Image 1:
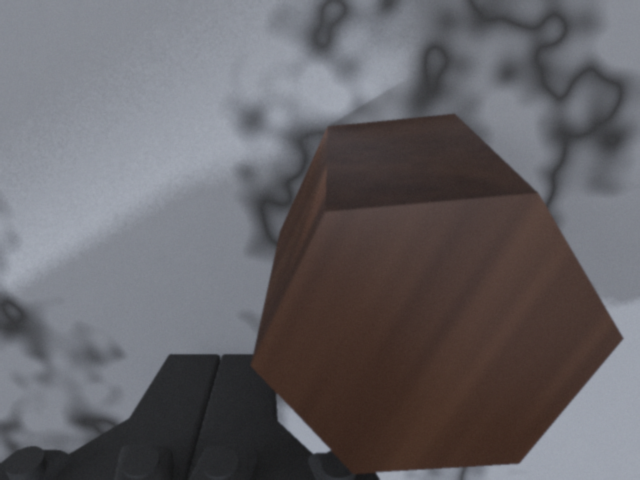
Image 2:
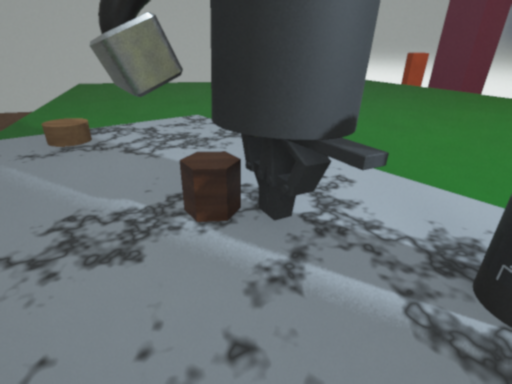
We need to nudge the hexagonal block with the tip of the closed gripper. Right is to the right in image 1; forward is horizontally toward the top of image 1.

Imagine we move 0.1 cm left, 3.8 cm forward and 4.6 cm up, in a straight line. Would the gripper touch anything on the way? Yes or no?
Yes
